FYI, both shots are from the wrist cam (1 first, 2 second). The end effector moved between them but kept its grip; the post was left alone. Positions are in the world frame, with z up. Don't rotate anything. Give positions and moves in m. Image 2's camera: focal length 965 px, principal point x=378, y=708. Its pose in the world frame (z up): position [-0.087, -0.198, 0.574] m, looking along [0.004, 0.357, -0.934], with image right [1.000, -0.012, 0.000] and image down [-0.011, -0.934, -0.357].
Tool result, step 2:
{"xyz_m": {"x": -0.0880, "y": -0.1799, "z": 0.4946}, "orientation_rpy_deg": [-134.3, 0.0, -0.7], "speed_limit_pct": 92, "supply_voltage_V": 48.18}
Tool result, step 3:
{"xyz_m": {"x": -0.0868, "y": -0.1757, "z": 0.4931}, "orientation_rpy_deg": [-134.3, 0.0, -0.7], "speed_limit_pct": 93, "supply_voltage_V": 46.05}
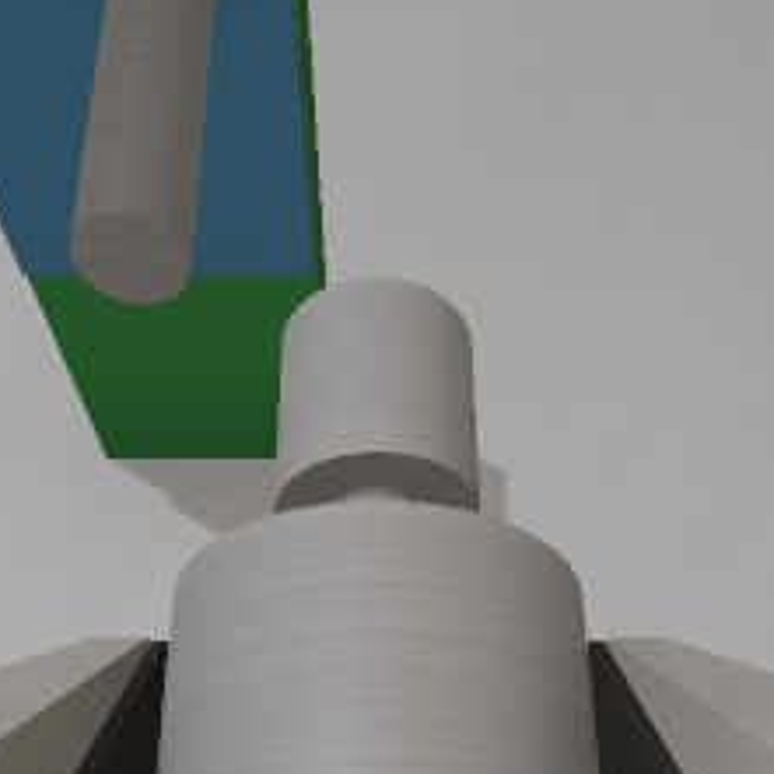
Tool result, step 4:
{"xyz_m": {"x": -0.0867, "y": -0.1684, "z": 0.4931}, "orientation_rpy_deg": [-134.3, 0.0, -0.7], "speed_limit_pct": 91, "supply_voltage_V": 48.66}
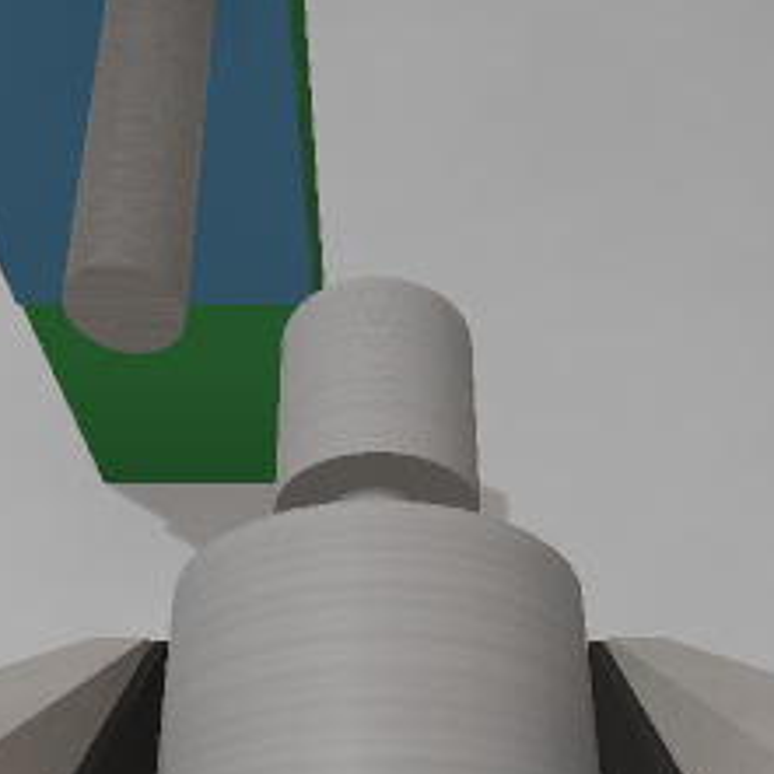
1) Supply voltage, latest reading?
48.66 V

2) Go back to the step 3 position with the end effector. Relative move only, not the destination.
{"x": -0.0001, "y": -0.0073, "z": 0.0000}
